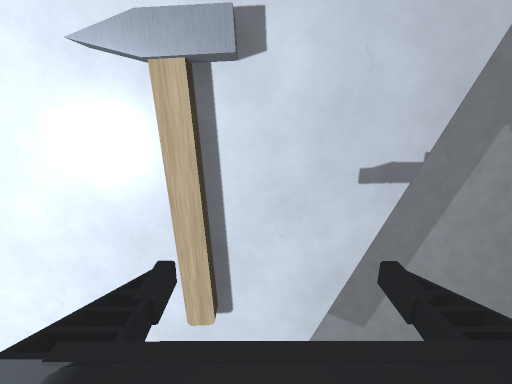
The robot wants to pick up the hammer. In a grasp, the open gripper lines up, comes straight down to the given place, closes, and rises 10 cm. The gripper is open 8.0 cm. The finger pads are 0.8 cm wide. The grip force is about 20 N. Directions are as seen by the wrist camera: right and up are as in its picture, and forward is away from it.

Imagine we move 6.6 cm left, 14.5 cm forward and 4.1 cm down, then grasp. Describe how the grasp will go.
It swings in the fingers, since they grip too far from its center of mass.
